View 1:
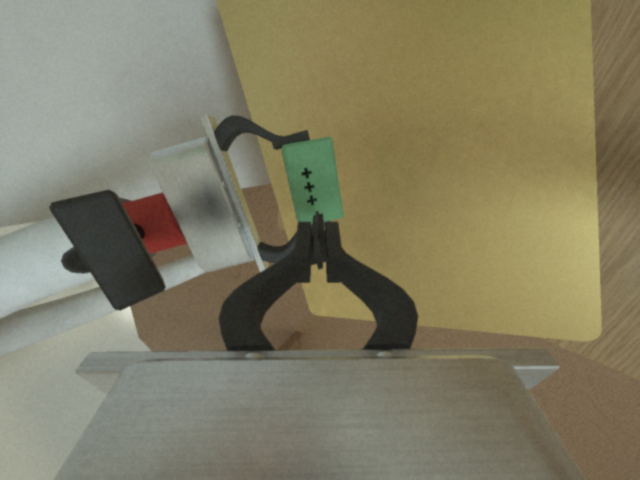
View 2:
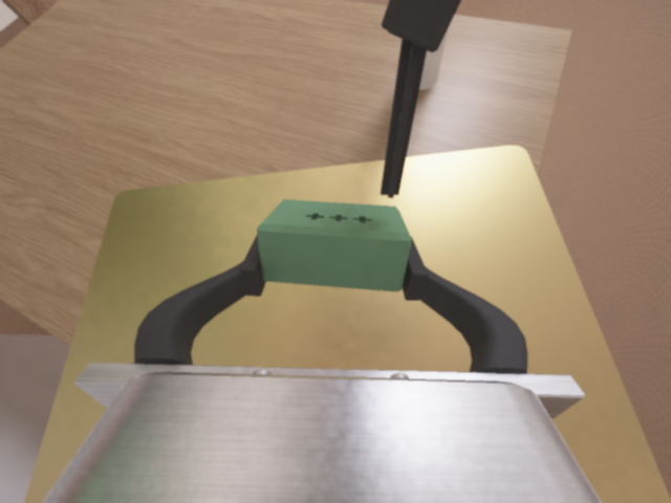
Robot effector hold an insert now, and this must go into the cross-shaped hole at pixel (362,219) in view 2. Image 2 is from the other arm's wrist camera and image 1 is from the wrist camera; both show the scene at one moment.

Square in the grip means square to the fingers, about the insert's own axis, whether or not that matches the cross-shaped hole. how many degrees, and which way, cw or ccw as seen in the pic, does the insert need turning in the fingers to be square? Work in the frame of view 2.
14° cw
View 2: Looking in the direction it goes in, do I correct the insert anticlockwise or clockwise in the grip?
clockwise
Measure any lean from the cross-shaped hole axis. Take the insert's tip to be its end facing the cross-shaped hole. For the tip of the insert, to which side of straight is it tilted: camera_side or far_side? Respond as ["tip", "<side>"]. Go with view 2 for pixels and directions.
["tip", "far_side"]
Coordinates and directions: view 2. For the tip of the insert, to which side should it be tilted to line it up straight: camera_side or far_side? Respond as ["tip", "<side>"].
["tip", "camera_side"]
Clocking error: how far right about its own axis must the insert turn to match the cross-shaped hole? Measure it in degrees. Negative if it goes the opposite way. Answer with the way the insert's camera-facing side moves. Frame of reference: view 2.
-4
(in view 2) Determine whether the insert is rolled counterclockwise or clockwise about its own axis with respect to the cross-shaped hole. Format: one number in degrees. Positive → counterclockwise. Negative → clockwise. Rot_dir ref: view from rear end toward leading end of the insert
+4
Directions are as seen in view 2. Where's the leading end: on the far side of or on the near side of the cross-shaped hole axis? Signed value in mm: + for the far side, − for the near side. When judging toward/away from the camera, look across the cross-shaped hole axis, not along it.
+2.1
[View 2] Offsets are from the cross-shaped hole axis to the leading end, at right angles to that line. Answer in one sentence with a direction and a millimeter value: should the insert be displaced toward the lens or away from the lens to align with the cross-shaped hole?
It should be displaced 2.1 mm toward the lens.
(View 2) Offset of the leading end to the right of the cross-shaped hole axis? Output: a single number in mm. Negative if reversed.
+9.9
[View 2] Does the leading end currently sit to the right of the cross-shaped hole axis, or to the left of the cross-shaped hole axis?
Right
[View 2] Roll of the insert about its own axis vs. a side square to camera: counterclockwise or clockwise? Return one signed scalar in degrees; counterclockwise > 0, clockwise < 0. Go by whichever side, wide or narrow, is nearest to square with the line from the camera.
+13
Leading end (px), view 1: (318, 215)
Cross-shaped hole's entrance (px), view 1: (311, 200)
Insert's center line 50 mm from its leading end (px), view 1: (318, 237)
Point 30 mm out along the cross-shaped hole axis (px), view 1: (318, 207)
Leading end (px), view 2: (389, 194)
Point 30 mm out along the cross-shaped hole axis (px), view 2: (369, 143)
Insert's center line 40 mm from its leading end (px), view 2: (409, 73)
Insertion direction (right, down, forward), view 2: [-0.04, 0.87, 0.48]
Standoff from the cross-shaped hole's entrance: 11.3 mm
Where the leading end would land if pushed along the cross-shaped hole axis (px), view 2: (385, 220)
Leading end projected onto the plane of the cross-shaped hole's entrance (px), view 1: (315, 212)
